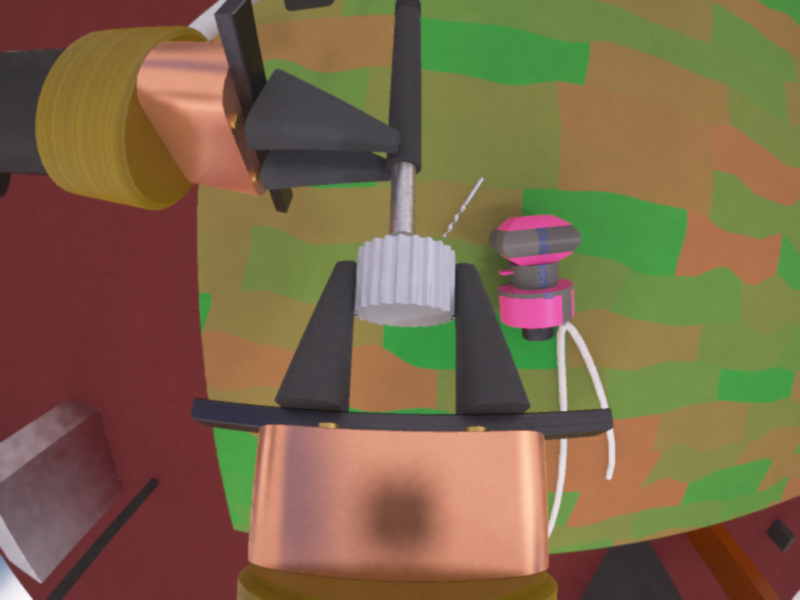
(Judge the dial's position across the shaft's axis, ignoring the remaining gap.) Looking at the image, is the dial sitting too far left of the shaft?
No

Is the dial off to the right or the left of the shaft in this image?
The right

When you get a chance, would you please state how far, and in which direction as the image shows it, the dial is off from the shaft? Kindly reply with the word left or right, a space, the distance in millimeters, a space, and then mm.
right 1.6 mm
